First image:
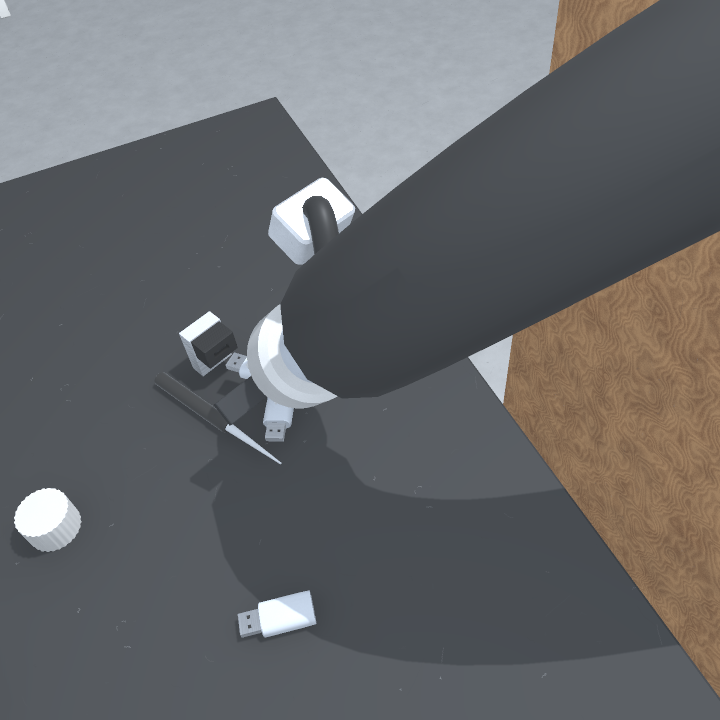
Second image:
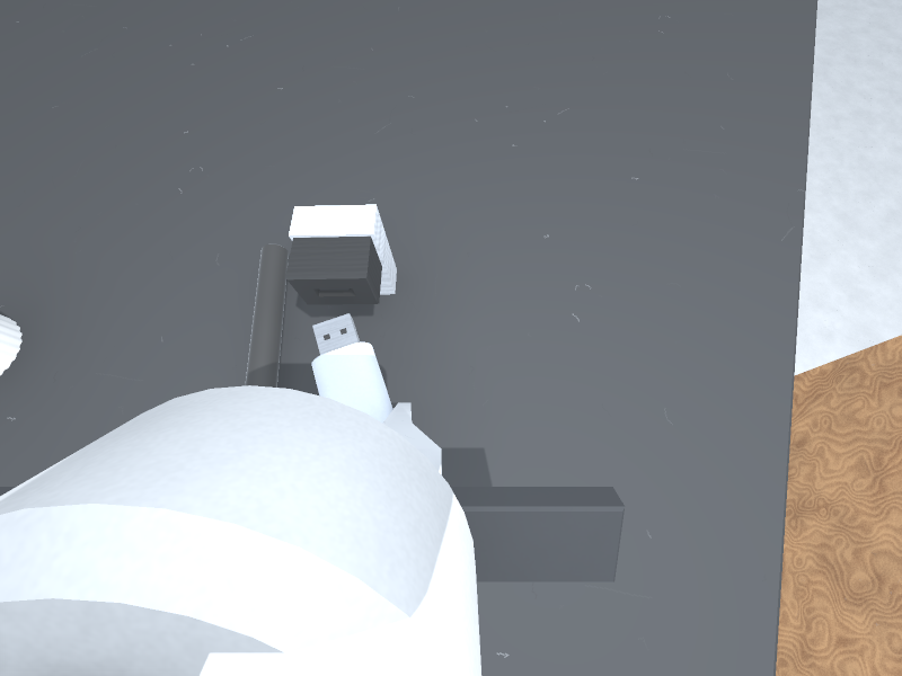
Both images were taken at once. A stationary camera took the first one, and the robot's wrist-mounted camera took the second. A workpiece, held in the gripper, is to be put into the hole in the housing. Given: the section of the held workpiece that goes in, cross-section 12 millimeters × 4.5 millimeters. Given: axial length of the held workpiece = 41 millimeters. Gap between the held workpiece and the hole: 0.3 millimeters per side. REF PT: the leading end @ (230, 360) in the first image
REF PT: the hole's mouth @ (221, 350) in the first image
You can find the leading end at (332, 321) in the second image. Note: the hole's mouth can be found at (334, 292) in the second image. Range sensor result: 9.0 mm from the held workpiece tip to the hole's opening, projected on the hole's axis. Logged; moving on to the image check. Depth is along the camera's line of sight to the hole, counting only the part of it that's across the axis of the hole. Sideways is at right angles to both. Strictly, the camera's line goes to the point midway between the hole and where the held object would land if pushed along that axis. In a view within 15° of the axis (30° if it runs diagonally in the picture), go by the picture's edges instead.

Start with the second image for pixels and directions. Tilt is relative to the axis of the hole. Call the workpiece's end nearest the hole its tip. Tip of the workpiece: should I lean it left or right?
Right.
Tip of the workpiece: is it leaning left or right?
Left.
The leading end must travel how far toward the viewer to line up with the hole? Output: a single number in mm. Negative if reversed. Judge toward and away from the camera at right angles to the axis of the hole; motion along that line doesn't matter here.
3
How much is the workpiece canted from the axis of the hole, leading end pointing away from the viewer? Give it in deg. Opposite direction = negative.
8
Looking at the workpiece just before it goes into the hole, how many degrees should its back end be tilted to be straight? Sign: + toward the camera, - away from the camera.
-8°
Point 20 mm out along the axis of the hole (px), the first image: (240, 365)
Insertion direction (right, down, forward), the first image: [-0.72, -0.51, 0.48]
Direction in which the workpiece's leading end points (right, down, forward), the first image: [-0.92, -0.26, 0.30]
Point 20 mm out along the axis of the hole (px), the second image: (327, 350)
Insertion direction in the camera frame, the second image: [0.00, -0.92, 0.39]
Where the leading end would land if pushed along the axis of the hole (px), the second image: (336, 297)
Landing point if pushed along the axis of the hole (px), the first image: (222, 353)
